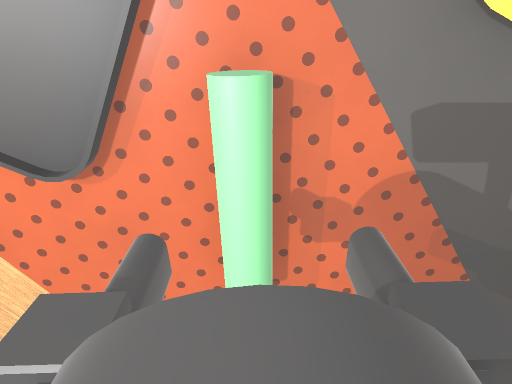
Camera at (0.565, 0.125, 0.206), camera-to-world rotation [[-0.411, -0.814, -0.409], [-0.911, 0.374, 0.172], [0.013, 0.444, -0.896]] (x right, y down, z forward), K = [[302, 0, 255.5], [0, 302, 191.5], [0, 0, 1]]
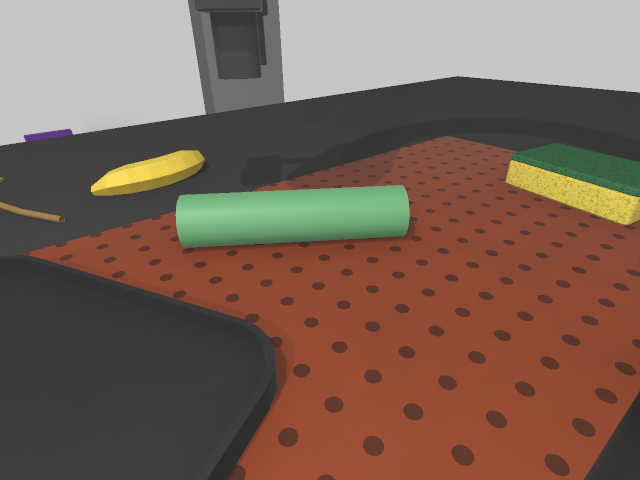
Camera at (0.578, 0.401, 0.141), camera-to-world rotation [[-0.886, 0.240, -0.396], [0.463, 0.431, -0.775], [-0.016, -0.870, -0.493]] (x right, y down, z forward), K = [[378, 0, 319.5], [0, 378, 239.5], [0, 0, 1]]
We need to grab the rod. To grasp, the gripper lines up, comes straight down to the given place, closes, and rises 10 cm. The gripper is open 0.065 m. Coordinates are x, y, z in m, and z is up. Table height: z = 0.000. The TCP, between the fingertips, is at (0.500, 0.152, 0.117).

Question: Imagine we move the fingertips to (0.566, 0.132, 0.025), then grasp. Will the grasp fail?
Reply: Yes

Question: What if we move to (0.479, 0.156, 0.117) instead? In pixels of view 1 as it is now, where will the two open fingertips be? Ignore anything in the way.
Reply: (189, 300) and (353, 295)

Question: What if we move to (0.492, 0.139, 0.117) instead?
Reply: (213, 261) and (389, 256)

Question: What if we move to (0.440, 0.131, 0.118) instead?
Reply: (286, 344) and (436, 339)
